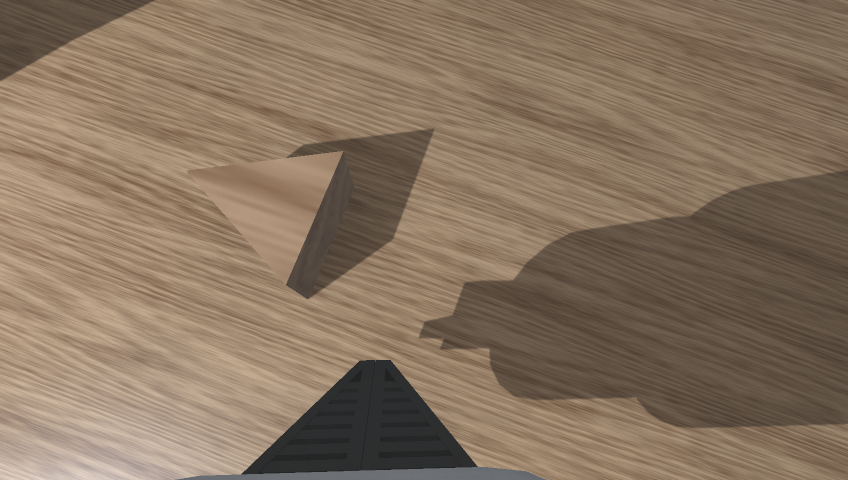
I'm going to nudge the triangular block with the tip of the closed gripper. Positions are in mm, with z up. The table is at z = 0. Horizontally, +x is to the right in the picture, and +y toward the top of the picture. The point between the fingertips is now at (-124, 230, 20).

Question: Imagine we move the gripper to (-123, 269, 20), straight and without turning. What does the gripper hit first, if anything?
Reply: Nothing
